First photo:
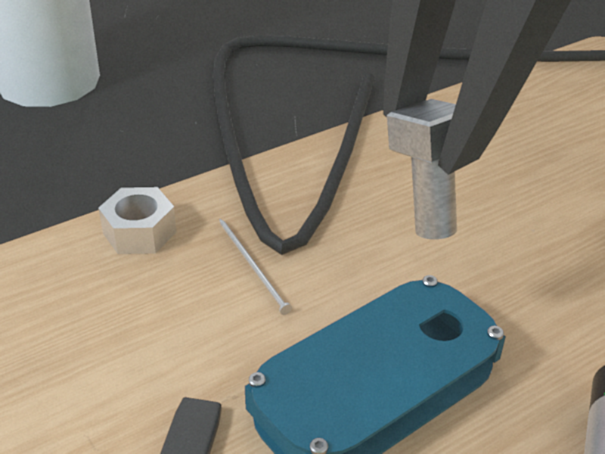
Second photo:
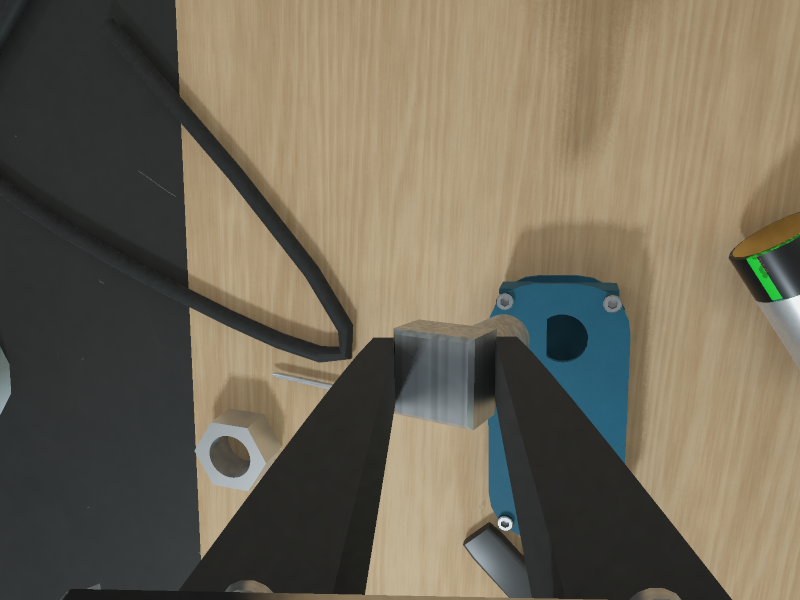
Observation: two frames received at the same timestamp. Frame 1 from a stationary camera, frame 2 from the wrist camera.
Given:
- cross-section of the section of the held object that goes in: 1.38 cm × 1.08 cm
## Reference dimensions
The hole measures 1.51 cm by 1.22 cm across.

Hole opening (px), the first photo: (441, 324)
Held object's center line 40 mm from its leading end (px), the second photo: (433, 377)
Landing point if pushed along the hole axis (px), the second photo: (514, 314)
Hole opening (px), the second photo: (562, 338)
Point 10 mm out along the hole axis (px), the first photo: (444, 303)
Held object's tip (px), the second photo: (505, 339)

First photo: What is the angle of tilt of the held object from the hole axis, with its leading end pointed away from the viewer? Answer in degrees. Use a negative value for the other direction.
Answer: -13

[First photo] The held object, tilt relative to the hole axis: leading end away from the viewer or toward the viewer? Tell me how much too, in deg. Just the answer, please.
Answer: Toward, 13°
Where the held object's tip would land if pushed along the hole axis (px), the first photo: (426, 291)
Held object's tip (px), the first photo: (436, 230)
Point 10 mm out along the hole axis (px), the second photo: (561, 348)

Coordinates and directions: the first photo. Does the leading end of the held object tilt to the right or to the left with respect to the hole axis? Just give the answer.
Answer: Right

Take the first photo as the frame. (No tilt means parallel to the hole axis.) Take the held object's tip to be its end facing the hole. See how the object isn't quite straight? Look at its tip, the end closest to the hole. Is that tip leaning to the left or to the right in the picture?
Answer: Right

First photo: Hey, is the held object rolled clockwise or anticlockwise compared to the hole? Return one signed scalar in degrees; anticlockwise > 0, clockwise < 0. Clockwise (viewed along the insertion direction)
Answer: -1
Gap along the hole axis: 28.1 mm
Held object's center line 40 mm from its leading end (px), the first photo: (430, 114)

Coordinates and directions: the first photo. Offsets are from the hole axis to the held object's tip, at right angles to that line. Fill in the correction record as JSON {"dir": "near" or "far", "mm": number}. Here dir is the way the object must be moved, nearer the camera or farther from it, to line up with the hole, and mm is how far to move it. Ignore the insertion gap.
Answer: {"dir": "near", "mm": 14.7}

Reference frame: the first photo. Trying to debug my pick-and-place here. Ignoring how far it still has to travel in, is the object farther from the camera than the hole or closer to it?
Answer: Farther

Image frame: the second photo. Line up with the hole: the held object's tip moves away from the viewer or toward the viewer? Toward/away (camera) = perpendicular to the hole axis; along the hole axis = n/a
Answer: Away

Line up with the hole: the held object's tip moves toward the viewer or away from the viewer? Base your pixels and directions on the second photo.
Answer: Away
